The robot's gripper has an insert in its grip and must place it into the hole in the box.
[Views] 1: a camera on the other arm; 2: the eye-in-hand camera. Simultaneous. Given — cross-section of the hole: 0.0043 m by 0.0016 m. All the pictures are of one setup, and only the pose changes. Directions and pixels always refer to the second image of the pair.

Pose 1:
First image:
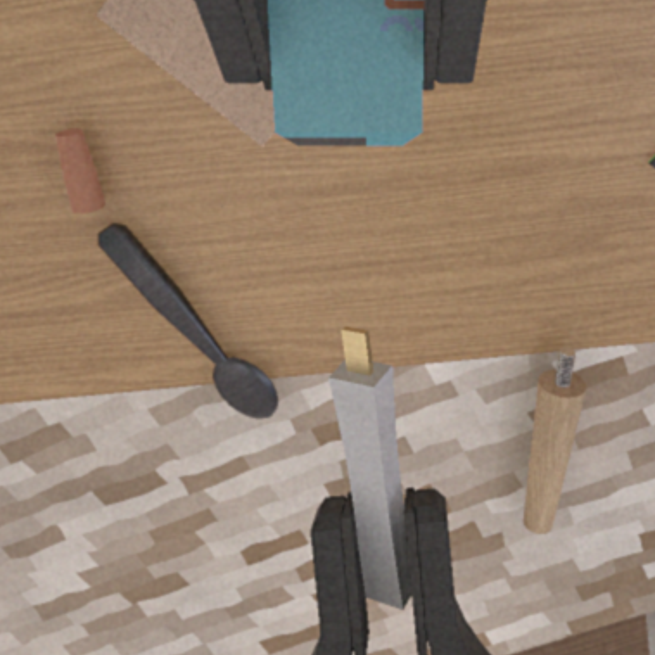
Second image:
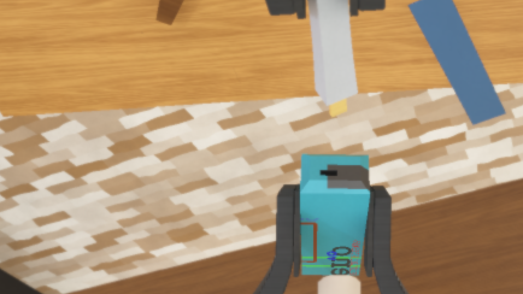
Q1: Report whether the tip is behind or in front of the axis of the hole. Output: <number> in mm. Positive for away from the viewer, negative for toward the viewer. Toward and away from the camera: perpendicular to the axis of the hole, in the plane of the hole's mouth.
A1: -2.1
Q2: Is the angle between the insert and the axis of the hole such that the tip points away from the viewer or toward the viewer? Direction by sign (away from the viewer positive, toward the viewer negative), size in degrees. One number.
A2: -2
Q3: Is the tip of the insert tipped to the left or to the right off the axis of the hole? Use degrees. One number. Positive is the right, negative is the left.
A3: 6
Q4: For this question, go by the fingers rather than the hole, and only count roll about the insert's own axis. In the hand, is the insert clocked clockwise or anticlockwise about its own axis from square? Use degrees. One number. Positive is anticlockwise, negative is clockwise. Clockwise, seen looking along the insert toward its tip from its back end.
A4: 27

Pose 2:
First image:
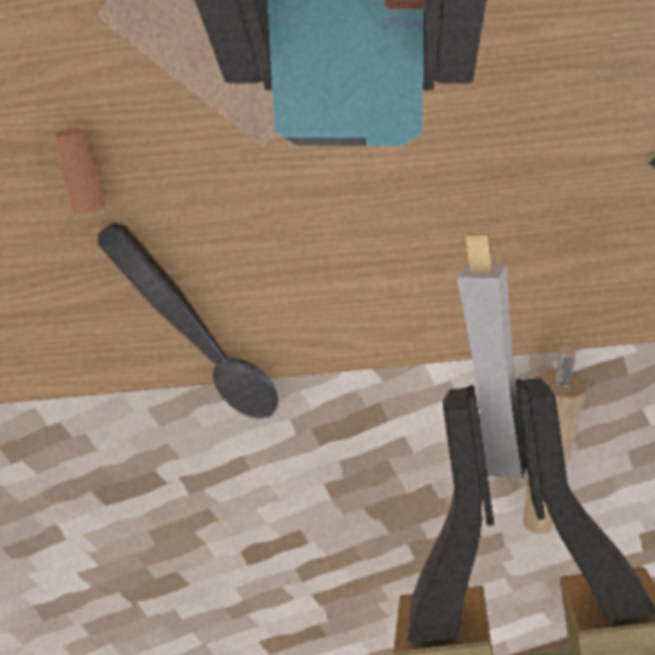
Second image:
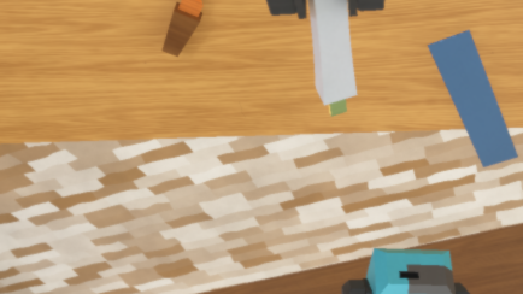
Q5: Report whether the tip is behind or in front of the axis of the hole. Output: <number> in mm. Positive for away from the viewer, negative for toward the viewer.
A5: 21.4
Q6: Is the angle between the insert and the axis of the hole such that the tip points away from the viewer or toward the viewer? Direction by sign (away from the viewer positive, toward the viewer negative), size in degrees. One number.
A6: 2
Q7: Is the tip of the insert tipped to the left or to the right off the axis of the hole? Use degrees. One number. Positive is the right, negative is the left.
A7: 8
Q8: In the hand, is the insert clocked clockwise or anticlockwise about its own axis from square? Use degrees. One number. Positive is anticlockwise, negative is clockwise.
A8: 20

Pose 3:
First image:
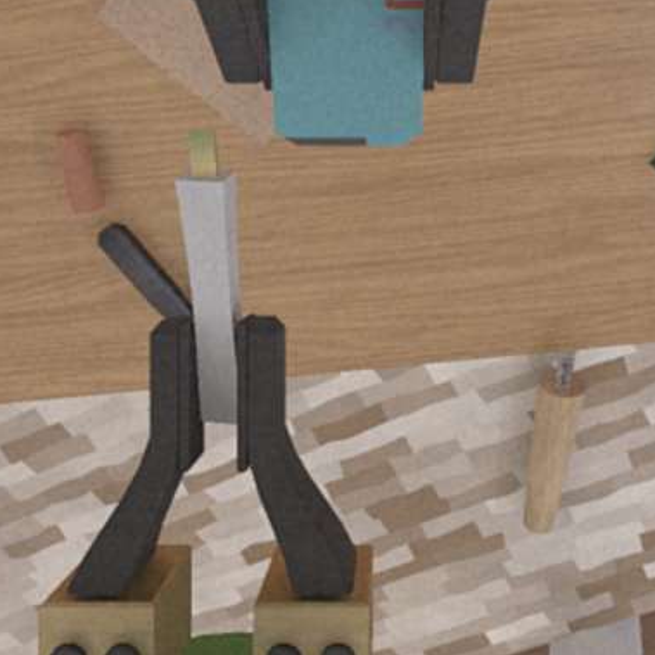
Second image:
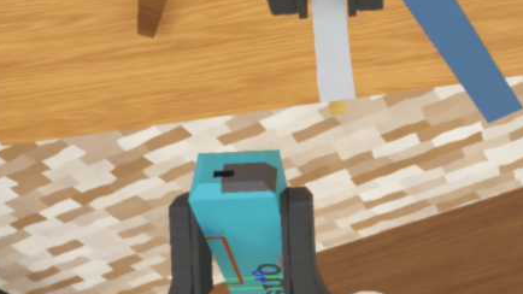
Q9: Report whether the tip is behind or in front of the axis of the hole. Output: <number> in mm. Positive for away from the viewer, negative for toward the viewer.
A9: 8.0
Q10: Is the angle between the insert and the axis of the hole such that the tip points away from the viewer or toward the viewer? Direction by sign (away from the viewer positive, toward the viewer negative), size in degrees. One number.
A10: 0
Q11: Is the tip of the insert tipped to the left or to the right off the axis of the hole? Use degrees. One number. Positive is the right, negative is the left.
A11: 0
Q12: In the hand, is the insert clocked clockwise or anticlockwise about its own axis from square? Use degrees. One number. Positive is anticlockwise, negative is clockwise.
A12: 8
